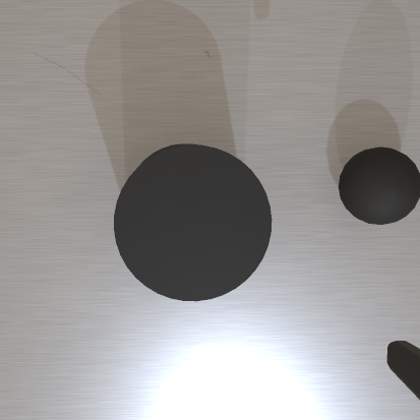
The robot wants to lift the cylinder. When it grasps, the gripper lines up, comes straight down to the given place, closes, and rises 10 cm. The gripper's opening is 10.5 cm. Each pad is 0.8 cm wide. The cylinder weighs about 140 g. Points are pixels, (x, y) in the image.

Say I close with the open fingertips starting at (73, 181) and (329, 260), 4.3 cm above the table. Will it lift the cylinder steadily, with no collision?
Yes.
